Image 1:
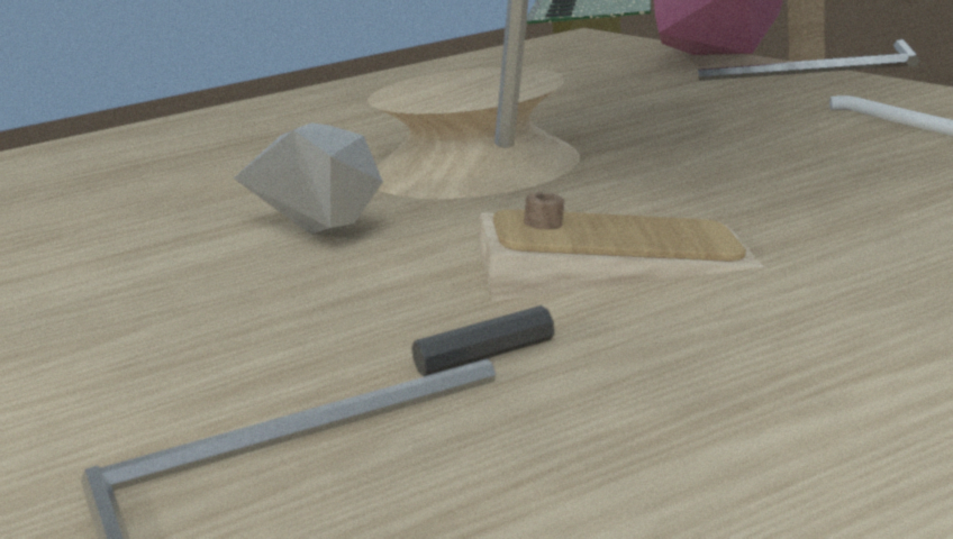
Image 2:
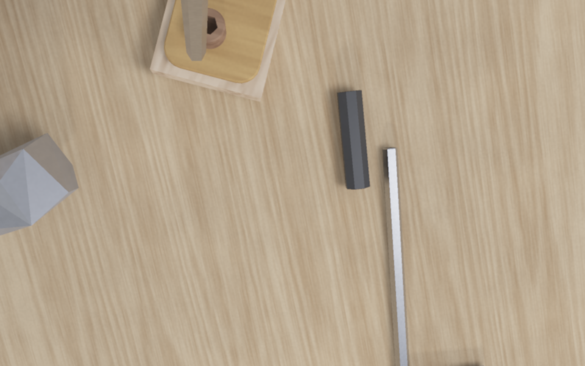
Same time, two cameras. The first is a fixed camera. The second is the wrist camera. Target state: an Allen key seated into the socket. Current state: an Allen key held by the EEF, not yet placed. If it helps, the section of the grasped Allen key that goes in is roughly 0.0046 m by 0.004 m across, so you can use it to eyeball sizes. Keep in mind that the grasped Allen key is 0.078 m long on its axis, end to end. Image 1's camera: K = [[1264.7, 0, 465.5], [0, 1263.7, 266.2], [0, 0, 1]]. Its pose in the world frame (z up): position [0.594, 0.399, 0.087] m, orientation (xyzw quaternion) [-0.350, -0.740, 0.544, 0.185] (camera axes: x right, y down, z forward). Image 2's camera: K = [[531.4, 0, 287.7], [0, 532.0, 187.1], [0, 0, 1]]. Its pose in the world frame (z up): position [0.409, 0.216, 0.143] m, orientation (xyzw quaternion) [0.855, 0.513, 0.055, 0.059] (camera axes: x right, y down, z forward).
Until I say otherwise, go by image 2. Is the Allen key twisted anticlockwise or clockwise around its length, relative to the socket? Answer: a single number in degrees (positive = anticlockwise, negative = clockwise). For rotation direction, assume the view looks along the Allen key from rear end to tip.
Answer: 17
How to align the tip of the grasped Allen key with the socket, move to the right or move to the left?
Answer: right
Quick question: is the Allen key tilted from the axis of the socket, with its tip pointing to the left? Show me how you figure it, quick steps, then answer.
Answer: Tip at (196, 52)
30 mm back along its center line: (194, 11)
If it were straight, that would be at (180, 7)
The difference has a component of 12.7 px to the right
At about 5.58 px/mm, that's 12.7 / 5.58 = 2.3 mm
Its rear end leans asin(2.3 / 30) = 4° that way, so its tip points to the left
Answer: yes
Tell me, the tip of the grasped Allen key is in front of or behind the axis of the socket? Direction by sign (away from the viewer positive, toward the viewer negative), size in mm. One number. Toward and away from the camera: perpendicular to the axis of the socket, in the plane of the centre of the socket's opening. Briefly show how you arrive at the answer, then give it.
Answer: Image 2: tip at (196, 52), socket at (207, 24)
Image 1: tip at (504, 145), socket at (545, 197)
Let g be the gap along the axis, d the offset away from image 2's camera, and s the offset to the right in image 2
s ≈ -4.6 mm
In image 2 it looks -5.7 mm out along the axis: 0.32 g + 0.95 d + 0.05 s = -5.7
In image 1 it looks 10.8 mm out along the axis: 0.96 g + 0.17 d - 0.21 s = 10.8
Solving: g = 12.0 mm, d = -9.8 mm
Answer: -9.8
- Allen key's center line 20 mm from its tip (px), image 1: (512, 59)
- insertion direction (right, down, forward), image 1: [-0.07, 0.94, 0.33]
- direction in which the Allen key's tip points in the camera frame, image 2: [-0.16, 0.00, 0.99]
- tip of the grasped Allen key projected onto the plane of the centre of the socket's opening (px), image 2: (200, 65)
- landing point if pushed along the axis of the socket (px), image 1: (499, 195)
